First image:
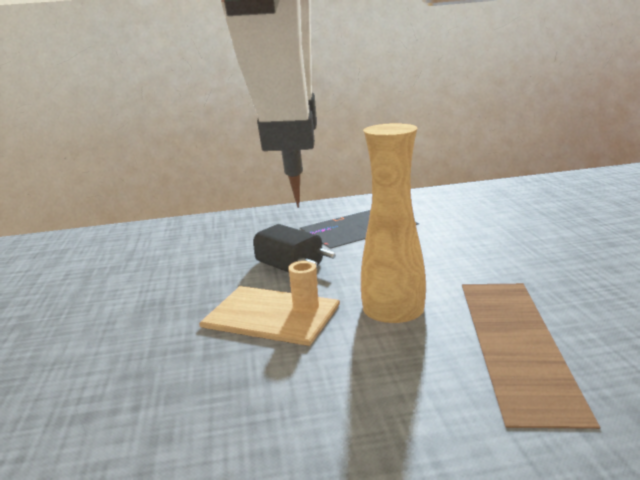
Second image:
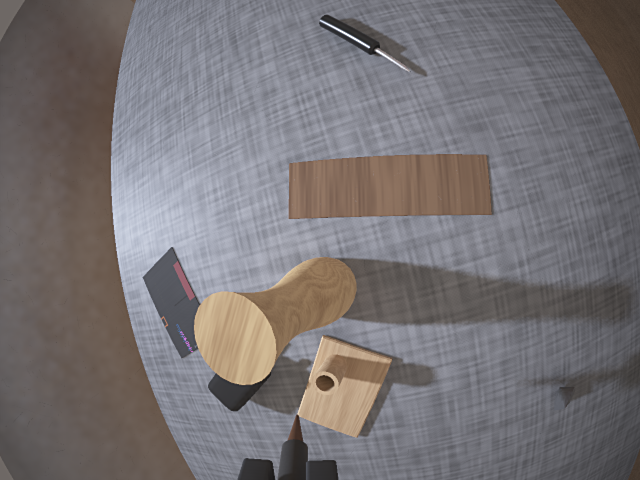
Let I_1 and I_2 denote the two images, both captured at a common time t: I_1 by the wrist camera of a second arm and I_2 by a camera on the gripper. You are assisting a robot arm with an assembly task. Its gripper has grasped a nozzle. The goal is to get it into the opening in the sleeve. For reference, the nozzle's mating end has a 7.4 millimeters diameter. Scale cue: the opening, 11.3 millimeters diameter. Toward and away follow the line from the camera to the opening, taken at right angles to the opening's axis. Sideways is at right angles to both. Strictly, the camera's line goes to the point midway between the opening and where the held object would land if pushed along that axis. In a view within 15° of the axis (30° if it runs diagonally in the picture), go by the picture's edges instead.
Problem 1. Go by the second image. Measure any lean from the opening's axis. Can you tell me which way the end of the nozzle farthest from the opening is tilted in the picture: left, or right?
Right
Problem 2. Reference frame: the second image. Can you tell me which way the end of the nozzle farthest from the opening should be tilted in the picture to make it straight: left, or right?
Left
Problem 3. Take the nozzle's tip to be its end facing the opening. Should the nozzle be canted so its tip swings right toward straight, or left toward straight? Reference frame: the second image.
Right
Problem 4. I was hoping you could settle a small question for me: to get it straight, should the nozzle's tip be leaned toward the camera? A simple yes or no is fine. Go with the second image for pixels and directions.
Yes
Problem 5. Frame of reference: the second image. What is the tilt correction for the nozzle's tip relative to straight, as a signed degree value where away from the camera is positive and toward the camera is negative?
-9°
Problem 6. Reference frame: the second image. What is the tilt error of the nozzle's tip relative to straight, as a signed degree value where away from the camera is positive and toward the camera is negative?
+9°
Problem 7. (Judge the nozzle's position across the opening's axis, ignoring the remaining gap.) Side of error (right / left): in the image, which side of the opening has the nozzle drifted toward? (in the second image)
Left
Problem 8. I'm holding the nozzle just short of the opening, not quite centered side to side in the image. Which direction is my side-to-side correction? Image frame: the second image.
Rightward.
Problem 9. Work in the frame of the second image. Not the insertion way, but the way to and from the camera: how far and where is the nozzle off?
1.6 mm too far from the camera
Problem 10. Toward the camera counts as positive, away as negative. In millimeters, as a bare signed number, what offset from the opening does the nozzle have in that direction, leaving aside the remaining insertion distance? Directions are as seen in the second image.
-1.6
